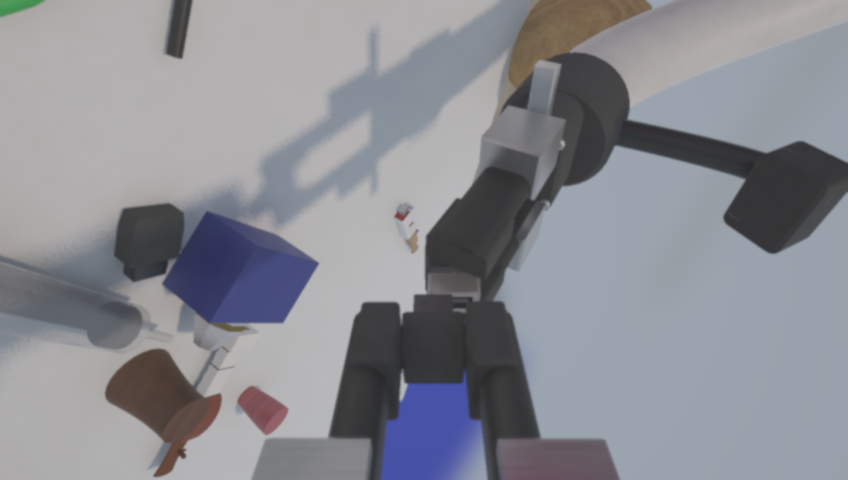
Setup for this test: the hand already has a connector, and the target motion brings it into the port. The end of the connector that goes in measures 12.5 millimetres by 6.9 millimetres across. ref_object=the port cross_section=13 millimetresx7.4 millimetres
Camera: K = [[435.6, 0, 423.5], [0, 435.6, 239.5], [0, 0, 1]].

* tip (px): x=432, y=300
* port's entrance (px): x=454, y=302
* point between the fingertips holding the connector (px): x=433, y=330
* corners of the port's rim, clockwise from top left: x=435, y=296, x=473, y=296, x=472, y=309, x=435, y=309
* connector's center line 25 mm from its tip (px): x=433, y=370
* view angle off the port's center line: 54°
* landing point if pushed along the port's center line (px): x=432, y=289
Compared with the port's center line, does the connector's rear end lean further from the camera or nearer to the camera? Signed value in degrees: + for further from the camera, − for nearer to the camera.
0
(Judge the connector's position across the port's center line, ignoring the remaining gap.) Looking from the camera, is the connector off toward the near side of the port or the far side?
Near side
